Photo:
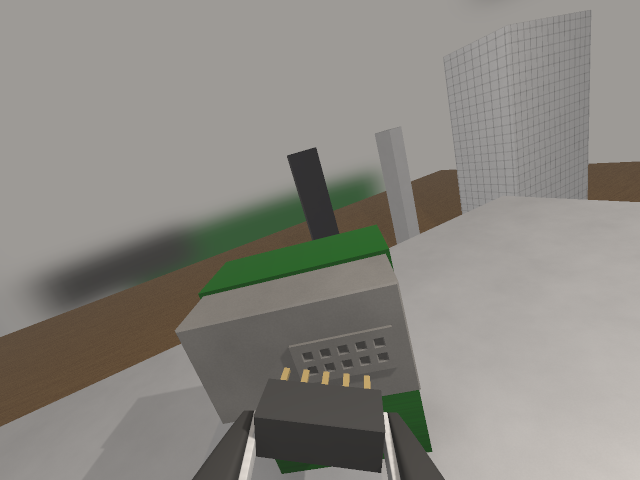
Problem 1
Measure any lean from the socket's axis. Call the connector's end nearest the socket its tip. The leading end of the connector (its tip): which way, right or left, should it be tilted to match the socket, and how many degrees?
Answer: Left, 4°
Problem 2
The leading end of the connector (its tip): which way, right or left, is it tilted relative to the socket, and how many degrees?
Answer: Right, 4°
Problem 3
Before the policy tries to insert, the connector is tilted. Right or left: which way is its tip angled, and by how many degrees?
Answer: Right, 4 degrees
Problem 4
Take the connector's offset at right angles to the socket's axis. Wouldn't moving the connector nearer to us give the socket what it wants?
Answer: Yes
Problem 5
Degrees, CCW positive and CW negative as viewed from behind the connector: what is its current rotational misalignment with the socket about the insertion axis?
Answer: -16°
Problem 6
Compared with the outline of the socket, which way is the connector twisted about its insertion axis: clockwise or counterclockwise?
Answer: It's twisted clockwise.
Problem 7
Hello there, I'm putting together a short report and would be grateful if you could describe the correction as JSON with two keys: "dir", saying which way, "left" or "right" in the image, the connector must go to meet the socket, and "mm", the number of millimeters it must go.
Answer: {"dir": "right", "mm": 8.0}
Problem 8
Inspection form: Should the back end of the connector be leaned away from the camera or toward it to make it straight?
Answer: The back end should be leaned 4° away from the camera.
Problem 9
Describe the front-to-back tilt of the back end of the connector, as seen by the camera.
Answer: Leaning toward the camera
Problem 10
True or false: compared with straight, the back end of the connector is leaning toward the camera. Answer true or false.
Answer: true
